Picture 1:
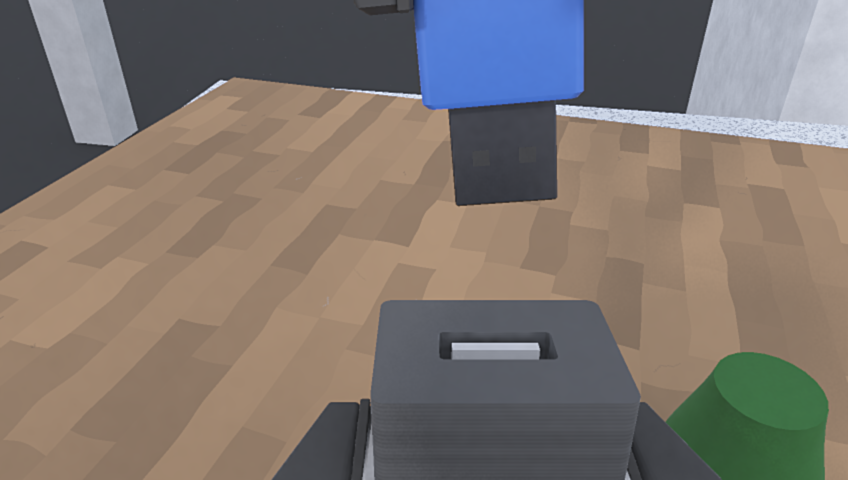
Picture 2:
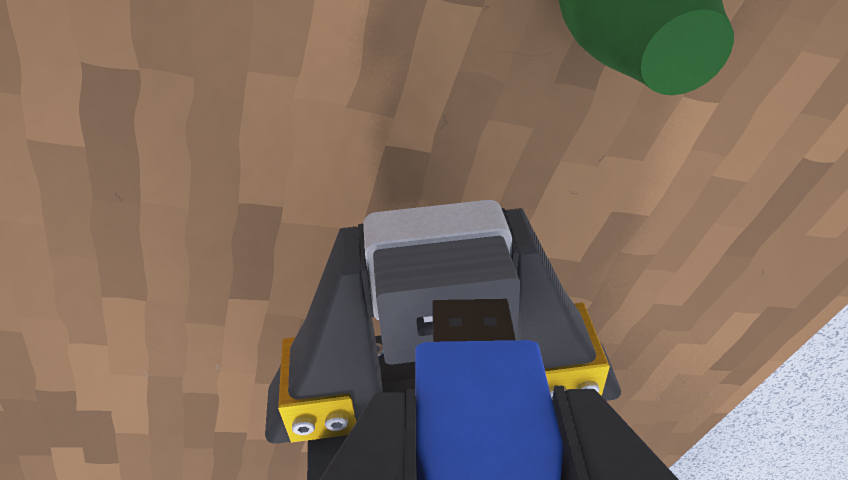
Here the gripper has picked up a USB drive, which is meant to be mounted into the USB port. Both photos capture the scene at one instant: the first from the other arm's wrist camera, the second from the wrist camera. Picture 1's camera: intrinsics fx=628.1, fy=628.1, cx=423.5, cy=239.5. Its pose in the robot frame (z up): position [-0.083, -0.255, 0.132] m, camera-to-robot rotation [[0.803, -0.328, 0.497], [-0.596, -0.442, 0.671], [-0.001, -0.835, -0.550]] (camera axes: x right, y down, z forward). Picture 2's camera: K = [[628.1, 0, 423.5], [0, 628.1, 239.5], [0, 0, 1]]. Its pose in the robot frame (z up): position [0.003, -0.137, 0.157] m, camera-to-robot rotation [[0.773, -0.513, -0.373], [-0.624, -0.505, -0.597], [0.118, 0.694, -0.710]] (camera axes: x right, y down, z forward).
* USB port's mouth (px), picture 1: (496, 345)
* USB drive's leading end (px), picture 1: (505, 197)
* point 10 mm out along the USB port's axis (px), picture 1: (501, 264)
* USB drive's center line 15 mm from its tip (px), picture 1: (499, 70)
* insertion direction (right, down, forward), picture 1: [0.00, 0.90, 0.44]
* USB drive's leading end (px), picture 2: (469, 309)
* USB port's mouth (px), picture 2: (450, 323)
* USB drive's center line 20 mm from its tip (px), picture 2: (481, 404)
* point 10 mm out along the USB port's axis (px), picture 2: (458, 363)
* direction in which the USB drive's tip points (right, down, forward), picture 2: [-0.02, -0.55, 0.84]
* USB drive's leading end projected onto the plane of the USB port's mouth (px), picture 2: (458, 264)
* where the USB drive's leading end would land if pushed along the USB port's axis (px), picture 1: (500, 280)

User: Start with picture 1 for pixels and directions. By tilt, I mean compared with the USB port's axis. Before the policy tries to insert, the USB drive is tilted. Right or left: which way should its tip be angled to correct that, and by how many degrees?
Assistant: Left, 6 degrees

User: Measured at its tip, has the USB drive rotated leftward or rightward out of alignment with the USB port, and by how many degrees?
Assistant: Rightward, 6°

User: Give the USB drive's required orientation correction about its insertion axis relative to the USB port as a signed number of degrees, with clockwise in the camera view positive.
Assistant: -3°

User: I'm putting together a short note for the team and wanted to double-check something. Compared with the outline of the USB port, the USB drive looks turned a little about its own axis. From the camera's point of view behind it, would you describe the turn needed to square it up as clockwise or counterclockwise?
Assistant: Counterclockwise

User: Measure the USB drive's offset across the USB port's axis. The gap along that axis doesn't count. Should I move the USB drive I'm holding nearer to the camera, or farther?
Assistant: I should move it nearer.

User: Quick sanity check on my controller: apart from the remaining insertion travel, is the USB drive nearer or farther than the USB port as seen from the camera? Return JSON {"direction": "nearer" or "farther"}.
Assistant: {"direction": "farther"}

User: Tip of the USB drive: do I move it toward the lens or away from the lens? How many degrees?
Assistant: Away from the lens, 3°

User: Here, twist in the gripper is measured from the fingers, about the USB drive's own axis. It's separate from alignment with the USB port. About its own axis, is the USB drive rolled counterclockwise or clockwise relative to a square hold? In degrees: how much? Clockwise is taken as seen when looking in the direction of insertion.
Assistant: 0°

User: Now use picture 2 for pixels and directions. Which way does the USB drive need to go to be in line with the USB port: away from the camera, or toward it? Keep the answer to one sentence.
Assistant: It needs to go away from the camera.

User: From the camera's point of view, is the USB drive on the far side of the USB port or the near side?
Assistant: The near side

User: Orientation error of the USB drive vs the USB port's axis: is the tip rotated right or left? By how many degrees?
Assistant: 5° right
